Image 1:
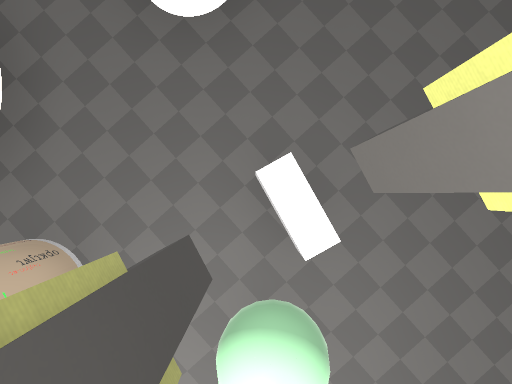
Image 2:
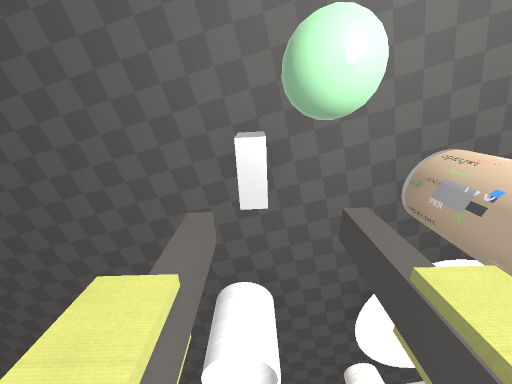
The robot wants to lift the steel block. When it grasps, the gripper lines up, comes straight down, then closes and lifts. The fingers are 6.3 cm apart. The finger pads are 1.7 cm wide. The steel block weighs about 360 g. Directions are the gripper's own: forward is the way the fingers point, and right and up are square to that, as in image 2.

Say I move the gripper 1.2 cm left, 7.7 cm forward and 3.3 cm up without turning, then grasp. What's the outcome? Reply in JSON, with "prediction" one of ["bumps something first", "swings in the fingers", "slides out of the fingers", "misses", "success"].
{"prediction": "success"}

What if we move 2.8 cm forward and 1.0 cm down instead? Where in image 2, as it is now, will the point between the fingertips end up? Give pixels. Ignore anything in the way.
(272, 215)

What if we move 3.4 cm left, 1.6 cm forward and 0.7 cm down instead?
(217, 222)

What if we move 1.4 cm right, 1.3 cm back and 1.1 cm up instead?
(312, 217)

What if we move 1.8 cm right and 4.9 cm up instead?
(321, 120)

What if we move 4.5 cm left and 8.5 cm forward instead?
(216, 176)

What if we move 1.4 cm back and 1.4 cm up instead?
(281, 213)

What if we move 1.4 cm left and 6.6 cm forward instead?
(251, 182)

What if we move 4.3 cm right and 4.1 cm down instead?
(351, 283)
